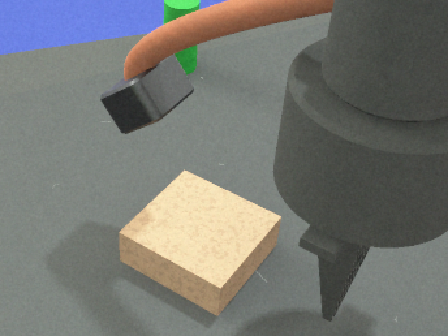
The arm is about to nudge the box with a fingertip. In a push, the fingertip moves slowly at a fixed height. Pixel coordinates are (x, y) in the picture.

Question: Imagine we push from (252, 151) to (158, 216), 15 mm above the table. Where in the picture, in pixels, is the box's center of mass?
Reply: (200, 238)

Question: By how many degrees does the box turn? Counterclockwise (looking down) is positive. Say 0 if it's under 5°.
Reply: 38
